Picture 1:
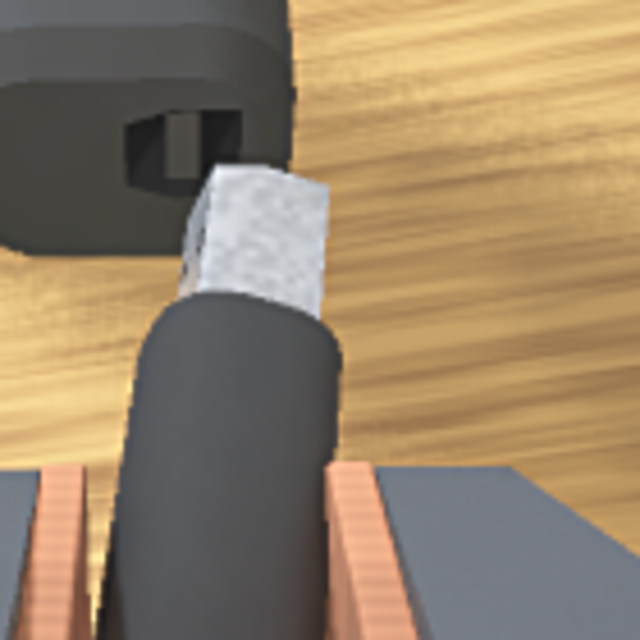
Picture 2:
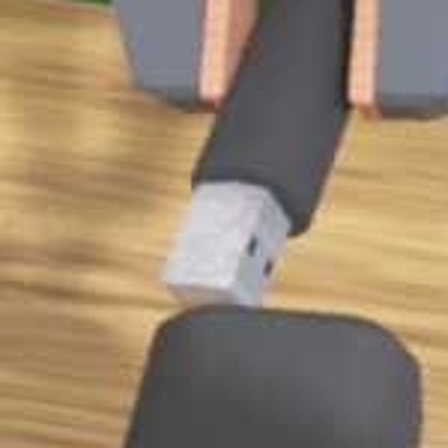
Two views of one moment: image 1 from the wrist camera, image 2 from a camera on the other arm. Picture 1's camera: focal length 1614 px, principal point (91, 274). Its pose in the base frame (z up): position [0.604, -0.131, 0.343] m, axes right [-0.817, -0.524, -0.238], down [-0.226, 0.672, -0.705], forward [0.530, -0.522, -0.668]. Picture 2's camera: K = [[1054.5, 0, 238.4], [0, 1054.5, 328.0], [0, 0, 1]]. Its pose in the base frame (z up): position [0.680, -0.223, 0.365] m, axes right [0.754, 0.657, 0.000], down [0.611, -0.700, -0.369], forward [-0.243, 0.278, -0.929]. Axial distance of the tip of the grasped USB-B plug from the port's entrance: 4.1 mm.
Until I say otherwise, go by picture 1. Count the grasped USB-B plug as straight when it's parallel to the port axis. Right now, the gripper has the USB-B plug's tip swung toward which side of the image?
Right
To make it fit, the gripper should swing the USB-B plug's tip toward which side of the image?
Left
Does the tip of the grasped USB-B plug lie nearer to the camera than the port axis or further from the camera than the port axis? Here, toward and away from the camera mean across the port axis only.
Further
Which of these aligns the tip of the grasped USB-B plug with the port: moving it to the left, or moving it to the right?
Left
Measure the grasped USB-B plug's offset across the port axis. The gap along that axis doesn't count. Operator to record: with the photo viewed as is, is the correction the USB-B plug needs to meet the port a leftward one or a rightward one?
Leftward
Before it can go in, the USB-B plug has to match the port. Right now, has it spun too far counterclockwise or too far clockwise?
clockwise
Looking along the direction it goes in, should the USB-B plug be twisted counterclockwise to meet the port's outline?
Yes.
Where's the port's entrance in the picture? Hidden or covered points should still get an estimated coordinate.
(182, 155)
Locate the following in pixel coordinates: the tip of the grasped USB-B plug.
(254, 205)
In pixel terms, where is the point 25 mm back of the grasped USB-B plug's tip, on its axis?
(217, 539)
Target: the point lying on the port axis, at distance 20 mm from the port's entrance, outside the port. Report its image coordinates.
(186, 402)
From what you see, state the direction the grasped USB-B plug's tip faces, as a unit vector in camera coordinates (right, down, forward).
[0.15, -0.77, 0.62]
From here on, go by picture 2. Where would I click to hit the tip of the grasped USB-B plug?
(209, 305)
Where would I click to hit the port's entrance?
(247, 345)
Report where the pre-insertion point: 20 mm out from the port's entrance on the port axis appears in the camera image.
(286, 173)
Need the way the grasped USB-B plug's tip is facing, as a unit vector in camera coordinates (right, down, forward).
[-0.32, 0.84, -0.44]
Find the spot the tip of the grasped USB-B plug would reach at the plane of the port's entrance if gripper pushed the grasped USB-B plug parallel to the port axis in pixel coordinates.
(200, 343)
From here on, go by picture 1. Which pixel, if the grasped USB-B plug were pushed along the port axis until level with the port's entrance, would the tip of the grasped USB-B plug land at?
(252, 159)
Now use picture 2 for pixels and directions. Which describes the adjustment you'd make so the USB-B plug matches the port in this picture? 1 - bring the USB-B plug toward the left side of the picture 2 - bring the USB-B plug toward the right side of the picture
2
